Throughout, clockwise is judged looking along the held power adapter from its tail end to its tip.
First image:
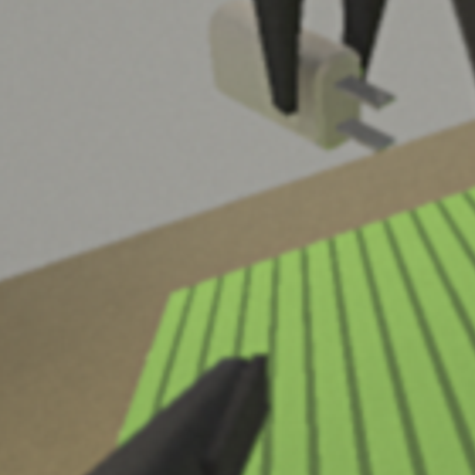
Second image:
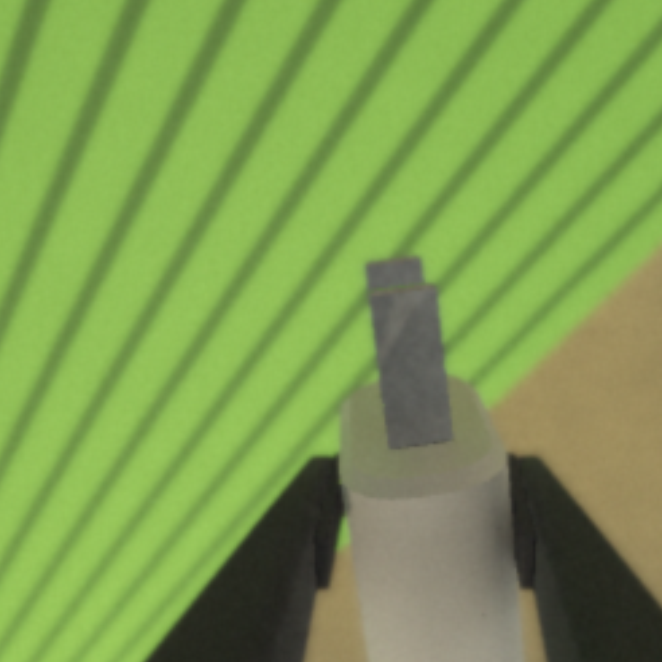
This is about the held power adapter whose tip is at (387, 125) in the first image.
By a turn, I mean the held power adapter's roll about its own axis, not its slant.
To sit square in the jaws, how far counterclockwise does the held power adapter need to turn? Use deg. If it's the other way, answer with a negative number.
+6
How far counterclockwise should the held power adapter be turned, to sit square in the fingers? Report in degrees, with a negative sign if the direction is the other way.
+6
